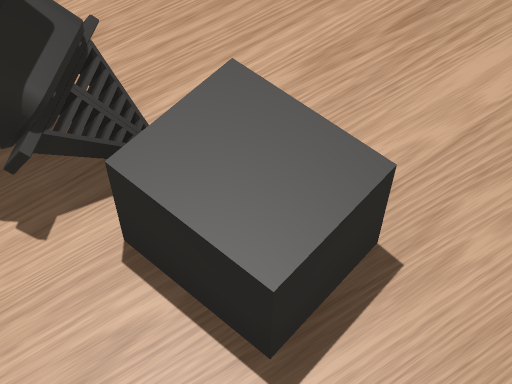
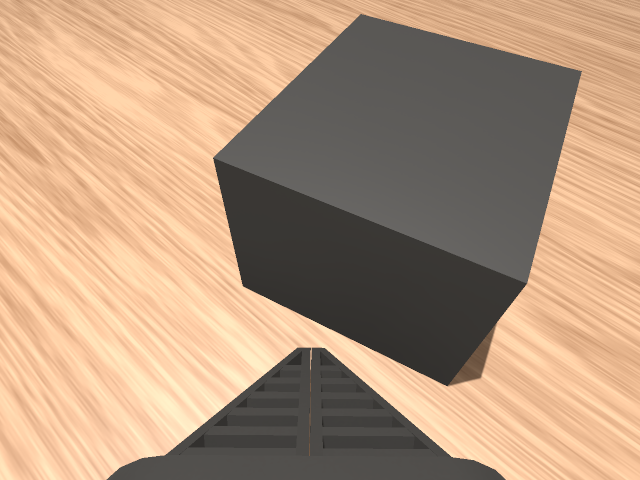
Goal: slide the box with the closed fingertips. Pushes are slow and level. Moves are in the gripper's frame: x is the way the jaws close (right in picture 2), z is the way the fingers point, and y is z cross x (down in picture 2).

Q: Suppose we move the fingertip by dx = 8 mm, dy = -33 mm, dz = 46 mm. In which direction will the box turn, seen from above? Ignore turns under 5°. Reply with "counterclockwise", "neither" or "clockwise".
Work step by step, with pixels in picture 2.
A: The push goes from [310, 366] to [332, 228].
In picture 2, it goes mostly up.
The center of mass is at [400, 186]. Projected to the push's height, it's at [393, 217].
The push's line passes left of the center of mass.
Pushing up, left of the center of mass, turns it clockwise.
Answer: clockwise

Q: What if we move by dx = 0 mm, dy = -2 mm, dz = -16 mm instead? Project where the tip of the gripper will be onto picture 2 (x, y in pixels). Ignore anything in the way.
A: [310, 392]

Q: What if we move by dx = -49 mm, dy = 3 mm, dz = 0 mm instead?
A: [154, 373]

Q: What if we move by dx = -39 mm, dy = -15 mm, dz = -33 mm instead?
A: [138, 390]
